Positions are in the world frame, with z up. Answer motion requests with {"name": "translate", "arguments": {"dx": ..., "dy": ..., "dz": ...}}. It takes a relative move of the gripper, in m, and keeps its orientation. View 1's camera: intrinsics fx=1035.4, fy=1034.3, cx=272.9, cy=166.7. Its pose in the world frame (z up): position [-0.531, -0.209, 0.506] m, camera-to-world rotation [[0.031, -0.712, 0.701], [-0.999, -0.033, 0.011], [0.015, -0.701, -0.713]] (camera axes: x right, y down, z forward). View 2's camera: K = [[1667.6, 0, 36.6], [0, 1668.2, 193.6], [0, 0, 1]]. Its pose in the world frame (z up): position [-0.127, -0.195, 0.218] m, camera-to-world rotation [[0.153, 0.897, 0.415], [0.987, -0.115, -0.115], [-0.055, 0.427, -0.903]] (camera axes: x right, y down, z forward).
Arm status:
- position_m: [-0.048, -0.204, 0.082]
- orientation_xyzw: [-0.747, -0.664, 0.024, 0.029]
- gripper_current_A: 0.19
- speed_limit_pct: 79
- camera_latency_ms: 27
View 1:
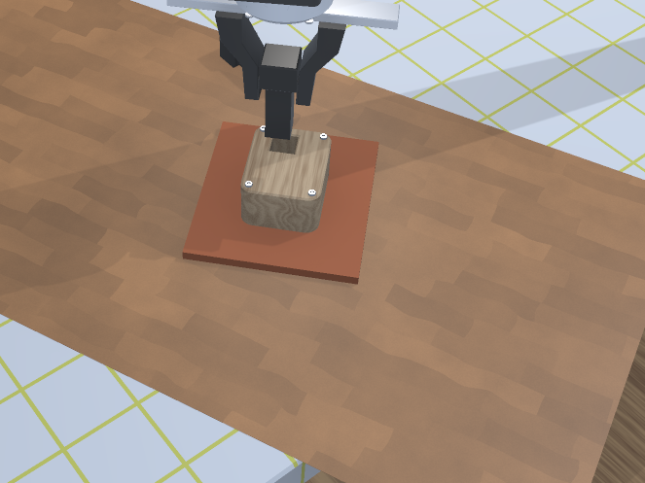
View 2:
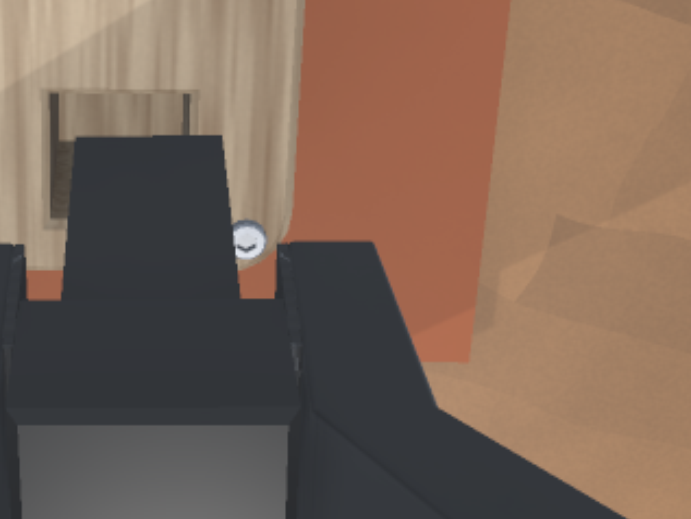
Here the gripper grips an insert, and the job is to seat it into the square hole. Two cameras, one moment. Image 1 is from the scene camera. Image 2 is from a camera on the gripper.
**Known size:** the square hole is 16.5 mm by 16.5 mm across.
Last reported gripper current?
0.19 A
